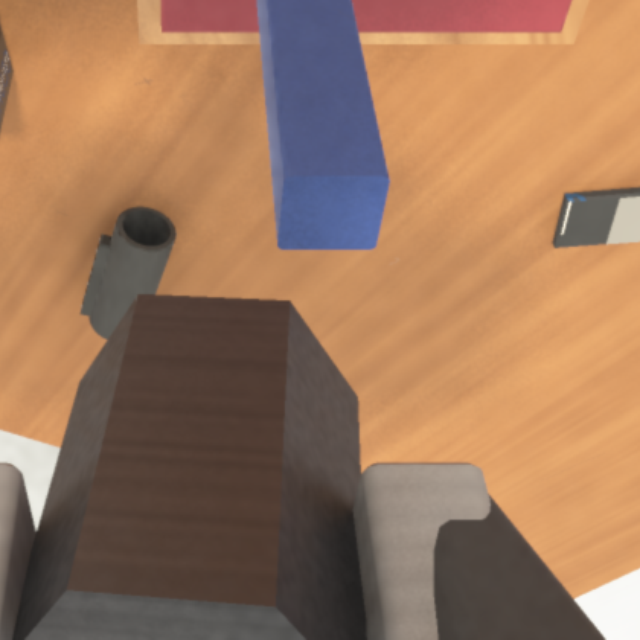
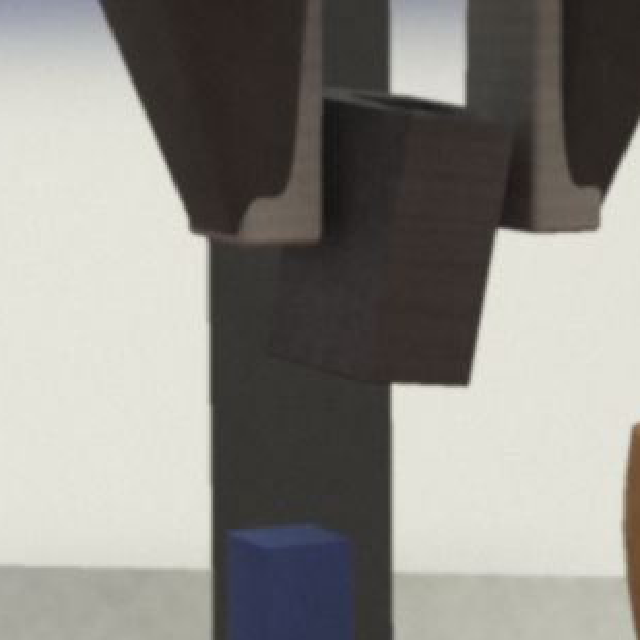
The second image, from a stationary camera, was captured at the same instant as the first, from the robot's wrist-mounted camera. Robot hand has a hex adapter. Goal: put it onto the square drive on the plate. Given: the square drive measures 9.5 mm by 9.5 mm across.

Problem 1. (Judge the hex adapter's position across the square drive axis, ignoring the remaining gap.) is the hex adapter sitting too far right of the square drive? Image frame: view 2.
yes
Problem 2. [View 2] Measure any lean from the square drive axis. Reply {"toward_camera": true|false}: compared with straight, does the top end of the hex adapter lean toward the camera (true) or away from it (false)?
{"toward_camera": true}
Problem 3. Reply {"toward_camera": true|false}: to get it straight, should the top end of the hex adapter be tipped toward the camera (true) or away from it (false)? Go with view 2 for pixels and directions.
{"toward_camera": false}
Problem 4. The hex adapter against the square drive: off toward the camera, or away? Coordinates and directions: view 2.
away
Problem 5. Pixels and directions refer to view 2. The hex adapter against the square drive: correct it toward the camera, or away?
toward the camera
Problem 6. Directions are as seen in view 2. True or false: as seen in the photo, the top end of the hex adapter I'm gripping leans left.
False
